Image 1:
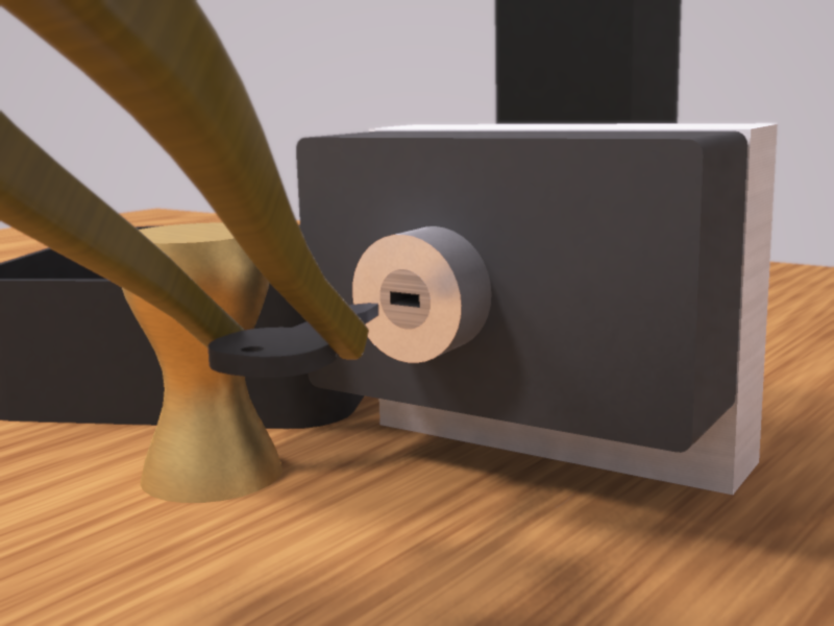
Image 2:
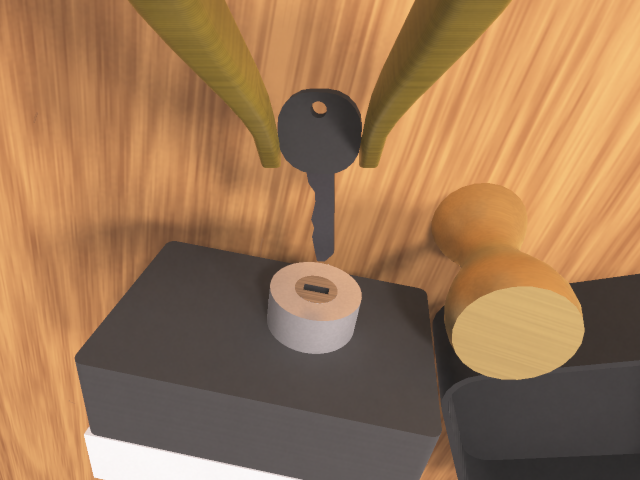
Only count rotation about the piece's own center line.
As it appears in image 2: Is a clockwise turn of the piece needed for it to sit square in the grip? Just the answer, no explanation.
no
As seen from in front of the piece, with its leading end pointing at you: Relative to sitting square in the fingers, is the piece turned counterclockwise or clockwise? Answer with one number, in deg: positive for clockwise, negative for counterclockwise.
-7.8
